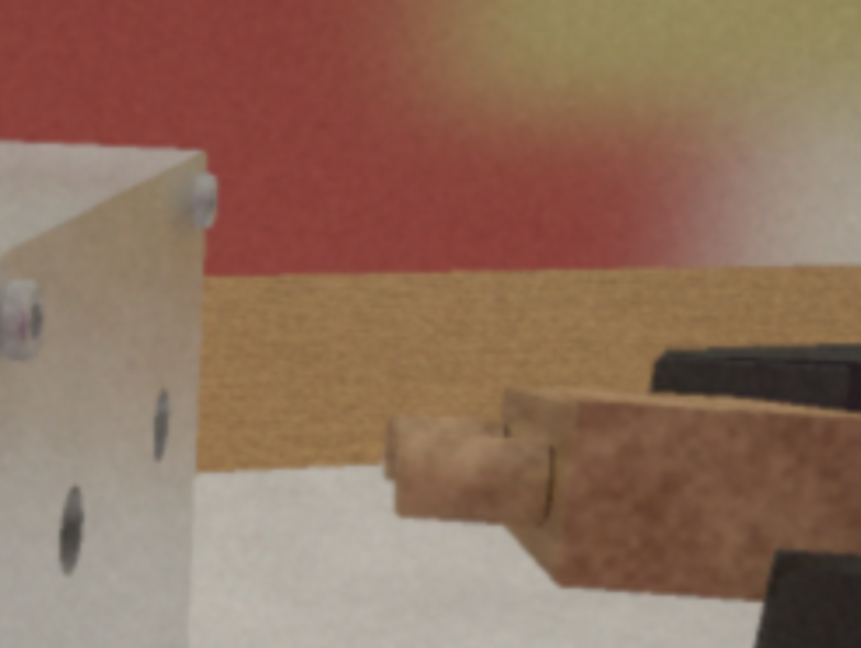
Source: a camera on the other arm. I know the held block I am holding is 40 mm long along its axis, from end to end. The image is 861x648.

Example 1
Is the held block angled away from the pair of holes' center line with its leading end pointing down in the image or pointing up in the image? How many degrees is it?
0.9° down

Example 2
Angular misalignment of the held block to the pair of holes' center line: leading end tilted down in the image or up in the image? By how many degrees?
0.9° down

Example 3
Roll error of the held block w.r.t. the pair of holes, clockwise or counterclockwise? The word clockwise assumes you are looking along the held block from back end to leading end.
clockwise

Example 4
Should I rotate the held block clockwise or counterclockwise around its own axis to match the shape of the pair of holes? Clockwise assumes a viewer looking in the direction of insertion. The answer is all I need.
counterclockwise

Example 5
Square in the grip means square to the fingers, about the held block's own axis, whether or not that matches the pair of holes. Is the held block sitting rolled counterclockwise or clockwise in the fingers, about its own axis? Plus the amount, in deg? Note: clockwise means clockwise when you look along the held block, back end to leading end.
14.0° clockwise

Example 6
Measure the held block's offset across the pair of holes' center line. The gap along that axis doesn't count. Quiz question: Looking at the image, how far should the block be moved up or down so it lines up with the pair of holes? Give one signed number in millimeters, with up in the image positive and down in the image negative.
-3.7 mm

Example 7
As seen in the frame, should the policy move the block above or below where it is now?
Below

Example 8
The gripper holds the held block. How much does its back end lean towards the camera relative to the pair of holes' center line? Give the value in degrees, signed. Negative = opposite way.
-5.0

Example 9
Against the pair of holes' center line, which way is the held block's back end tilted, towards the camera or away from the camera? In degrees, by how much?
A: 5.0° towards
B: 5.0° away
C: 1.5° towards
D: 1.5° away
B
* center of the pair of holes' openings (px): (121, 472)
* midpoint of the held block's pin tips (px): (390, 459)
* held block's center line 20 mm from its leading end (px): (593, 473)
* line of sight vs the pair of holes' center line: 77.6°
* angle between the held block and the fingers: 0.0°
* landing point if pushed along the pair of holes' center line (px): (123, 437)
